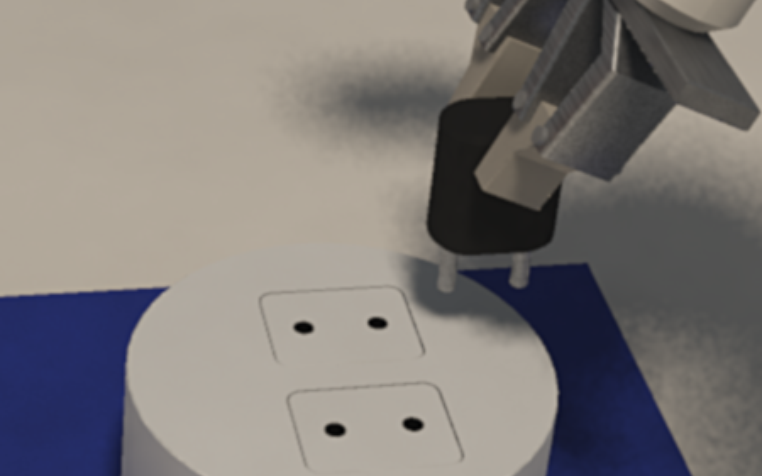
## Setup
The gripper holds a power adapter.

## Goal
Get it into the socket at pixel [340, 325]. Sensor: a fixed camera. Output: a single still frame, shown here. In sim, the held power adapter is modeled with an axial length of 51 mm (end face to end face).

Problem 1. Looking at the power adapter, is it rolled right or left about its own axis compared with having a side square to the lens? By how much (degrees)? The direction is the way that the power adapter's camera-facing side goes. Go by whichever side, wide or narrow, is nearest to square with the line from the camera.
right, 20°
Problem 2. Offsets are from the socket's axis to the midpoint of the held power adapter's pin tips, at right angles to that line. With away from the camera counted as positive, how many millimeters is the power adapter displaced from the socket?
9.6 mm
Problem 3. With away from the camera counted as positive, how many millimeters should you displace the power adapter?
-9.6 mm
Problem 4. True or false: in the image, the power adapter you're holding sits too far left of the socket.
False
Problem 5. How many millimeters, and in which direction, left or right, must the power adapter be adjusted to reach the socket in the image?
34.1 mm, left
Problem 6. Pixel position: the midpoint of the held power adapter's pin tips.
(482, 286)
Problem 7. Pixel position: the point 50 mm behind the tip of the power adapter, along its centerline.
(505, 119)
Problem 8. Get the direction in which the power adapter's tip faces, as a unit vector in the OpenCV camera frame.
[-0.08, 0.86, 0.51]
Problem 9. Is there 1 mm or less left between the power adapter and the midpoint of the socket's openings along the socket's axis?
no
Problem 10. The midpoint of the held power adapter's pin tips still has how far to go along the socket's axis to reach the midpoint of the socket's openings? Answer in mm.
10.5 mm
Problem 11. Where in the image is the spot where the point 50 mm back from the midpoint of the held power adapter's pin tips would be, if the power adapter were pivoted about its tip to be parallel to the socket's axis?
(505, 119)
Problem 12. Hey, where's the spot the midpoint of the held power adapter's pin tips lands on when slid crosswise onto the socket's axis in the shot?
(344, 291)
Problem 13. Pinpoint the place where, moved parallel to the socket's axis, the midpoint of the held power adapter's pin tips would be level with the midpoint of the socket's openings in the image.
(477, 319)
